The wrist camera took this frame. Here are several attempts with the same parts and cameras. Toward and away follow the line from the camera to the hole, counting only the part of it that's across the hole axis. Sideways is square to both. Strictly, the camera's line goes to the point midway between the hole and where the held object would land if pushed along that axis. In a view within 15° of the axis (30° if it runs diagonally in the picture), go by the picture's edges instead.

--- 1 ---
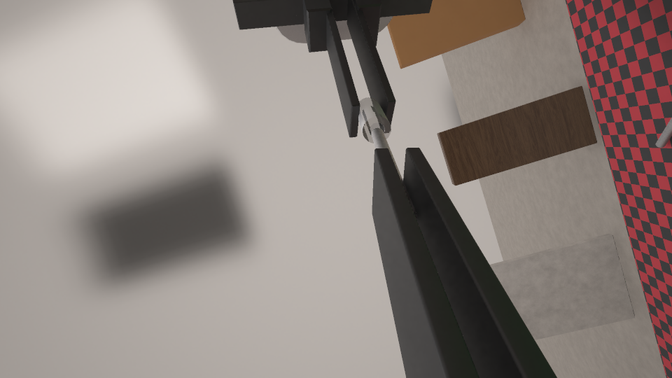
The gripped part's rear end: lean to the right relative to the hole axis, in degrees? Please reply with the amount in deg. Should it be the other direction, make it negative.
-1.2
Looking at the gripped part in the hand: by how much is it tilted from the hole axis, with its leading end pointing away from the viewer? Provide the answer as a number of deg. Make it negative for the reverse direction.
1.3
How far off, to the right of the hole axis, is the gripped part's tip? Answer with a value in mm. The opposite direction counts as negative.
-0.4
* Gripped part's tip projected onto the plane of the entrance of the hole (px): (373, 124)
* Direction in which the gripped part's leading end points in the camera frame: [-0.02, -0.48, 0.88]
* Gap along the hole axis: 11.1 mm

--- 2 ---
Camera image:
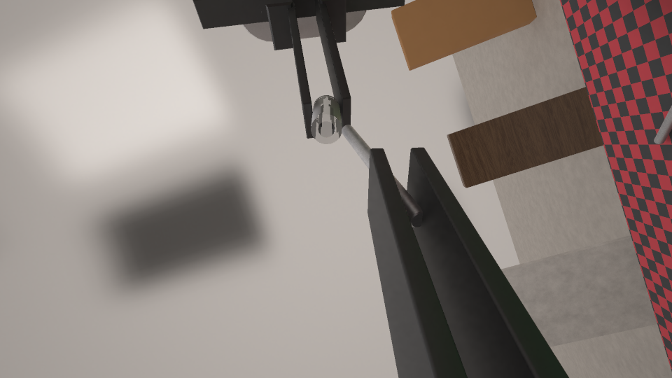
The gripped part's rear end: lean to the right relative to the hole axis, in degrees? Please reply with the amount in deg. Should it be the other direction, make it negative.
14.0
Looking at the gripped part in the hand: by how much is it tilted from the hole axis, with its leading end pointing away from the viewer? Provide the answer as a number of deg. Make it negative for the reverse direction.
-3.8
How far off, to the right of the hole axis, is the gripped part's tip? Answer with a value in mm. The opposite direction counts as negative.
8.1
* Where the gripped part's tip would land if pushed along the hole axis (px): (347, 129)
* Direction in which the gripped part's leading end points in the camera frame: [-0.27, -0.50, 0.82]
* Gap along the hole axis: 0.9 mm

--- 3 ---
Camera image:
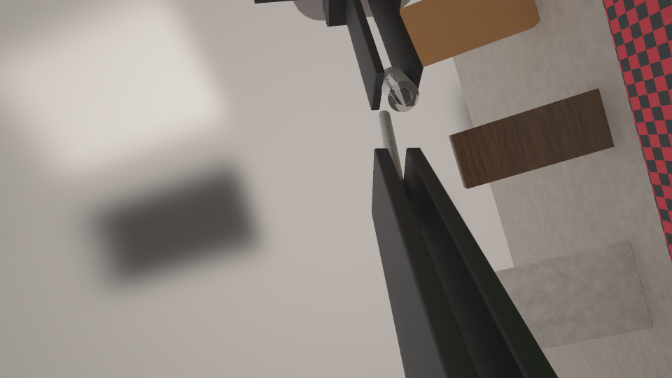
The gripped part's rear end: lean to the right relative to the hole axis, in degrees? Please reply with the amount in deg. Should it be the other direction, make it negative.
-7.7
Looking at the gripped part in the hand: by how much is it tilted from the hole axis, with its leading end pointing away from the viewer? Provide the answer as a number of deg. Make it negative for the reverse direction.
-7.4
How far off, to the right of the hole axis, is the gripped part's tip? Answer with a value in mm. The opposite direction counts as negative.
-10.1
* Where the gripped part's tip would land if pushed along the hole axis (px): (381, 111)
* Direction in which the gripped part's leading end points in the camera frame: [0.02, -0.63, 0.78]
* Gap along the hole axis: 5.8 mm

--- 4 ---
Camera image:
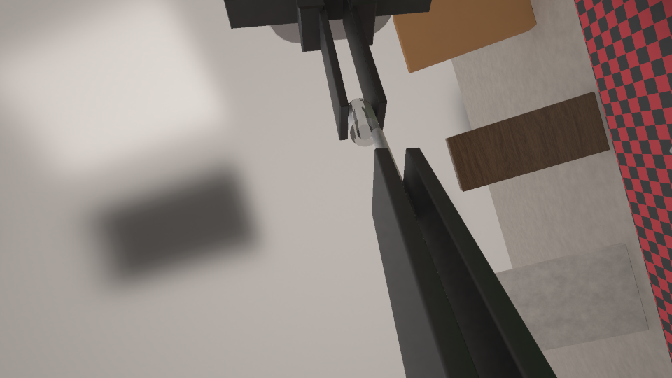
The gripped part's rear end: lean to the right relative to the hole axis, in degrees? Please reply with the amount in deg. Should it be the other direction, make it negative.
-0.1
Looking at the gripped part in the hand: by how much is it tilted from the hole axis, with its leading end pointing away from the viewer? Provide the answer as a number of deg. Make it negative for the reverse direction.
0.0
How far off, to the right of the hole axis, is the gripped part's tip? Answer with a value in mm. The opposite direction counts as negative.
4.4
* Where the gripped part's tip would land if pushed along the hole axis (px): (376, 132)
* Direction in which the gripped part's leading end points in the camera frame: [-0.02, -0.48, 0.88]
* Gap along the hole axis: 1.6 mm

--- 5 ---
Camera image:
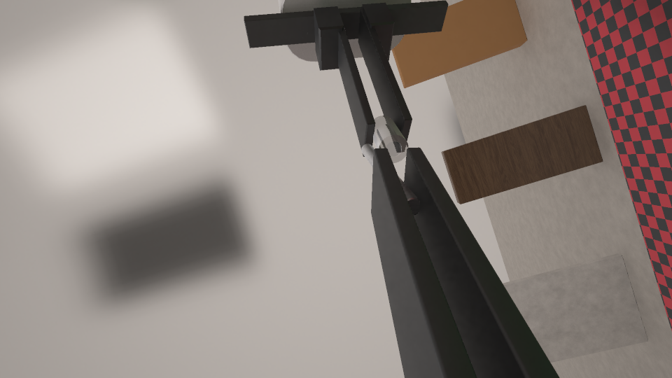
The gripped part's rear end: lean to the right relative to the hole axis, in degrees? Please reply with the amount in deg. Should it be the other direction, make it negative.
6.0
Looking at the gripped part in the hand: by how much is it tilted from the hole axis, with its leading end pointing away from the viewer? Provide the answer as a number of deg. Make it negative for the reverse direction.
4.9
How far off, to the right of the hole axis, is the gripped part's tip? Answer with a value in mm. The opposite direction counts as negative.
-9.9
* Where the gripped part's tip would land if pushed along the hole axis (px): (366, 148)
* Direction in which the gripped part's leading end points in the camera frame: [-0.10, -0.33, 0.94]
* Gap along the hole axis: 1.2 mm

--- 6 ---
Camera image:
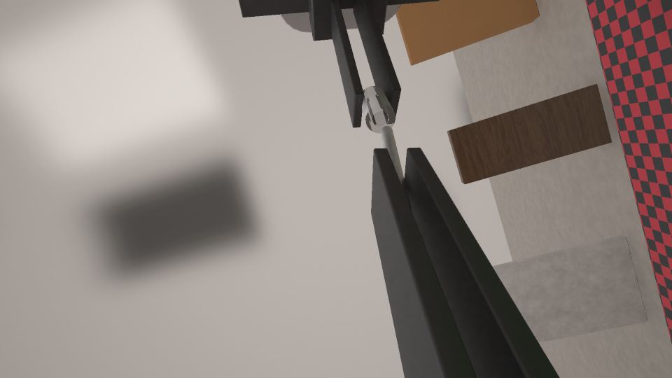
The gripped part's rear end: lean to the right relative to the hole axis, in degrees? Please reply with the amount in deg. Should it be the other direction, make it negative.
-4.0
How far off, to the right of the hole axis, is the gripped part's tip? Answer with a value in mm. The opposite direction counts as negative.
0.4
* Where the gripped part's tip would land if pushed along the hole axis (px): (384, 125)
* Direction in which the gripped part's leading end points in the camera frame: [0.05, -0.50, 0.87]
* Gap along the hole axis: 6.8 mm

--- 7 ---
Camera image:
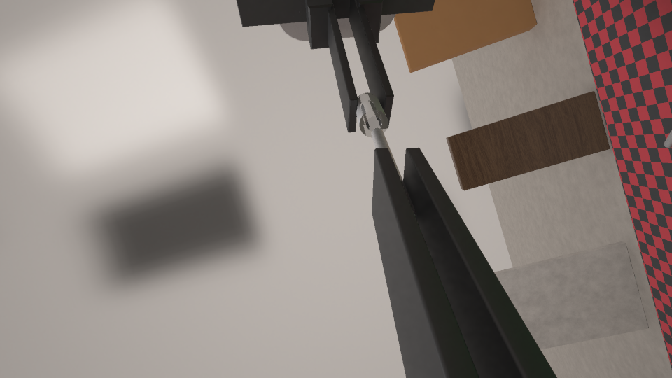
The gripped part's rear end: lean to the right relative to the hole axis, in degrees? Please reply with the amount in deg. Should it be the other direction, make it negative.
0.0
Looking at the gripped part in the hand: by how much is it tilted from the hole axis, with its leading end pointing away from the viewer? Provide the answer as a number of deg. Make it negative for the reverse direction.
0.0
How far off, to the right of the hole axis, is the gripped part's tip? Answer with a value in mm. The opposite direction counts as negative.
0.0
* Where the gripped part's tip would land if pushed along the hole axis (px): (373, 123)
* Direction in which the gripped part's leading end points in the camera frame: [-0.02, -0.48, 0.88]
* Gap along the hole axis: 11.8 mm

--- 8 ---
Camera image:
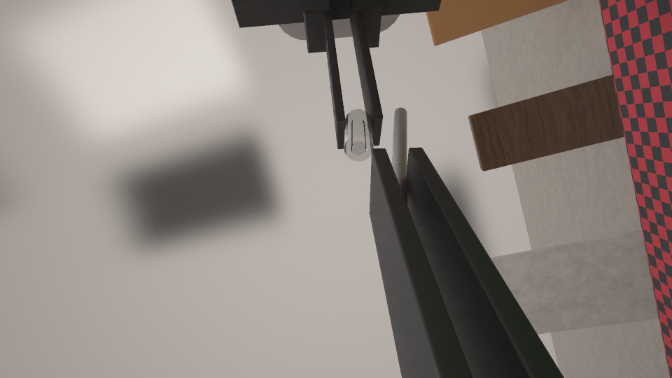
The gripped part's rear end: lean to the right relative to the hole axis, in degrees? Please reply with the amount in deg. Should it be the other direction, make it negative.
-7.7
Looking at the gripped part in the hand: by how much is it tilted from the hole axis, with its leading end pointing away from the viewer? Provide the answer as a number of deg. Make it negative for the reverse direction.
-6.5
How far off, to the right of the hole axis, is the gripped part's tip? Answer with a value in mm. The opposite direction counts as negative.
18.6
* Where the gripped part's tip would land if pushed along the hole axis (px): (399, 109)
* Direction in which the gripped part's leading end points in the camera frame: [0.15, -0.65, 0.74]
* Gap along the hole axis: 3.1 mm
